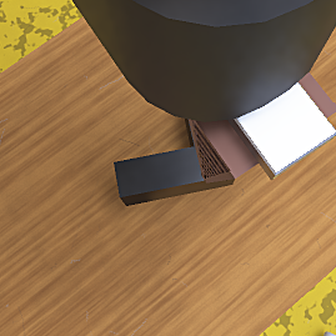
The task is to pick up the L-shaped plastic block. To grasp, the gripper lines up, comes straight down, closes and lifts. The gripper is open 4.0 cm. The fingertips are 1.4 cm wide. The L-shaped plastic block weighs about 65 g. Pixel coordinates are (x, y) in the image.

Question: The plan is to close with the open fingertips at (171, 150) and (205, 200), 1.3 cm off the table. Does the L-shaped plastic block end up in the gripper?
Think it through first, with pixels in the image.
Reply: Way in: clear.
The fingers overlap it by 1.9 cm from their tips.
Width at the pads: 2.8 cm
Once gripped, the pads press on it head-on.
Weight: about 65 g
Center of mass: (185, 159), 0.8 cm horizontally from the middle of where it's gripped
The pads can hold that.
Answer: Yes
